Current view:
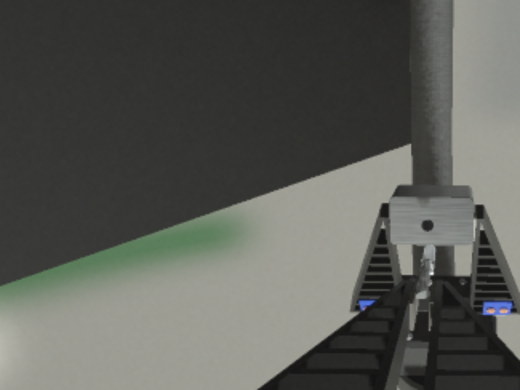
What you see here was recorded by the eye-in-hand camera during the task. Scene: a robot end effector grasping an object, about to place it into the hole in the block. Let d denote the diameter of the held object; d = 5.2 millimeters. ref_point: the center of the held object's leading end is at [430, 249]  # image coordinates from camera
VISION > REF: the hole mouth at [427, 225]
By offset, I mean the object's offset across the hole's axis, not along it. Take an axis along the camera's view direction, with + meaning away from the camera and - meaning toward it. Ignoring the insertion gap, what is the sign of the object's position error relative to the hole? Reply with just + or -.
+
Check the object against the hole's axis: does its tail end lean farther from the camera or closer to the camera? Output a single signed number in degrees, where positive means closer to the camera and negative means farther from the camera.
8
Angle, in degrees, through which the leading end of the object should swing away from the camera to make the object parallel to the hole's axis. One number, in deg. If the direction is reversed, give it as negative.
-8
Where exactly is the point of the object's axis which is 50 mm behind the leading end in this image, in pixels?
[425, 280]
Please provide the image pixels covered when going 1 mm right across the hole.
2.1
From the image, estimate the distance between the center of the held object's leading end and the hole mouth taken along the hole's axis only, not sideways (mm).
10.6 mm
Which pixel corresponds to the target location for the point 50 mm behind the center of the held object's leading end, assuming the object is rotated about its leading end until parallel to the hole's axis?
[422, 298]
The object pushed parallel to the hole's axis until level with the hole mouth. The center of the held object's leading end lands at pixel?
[431, 241]
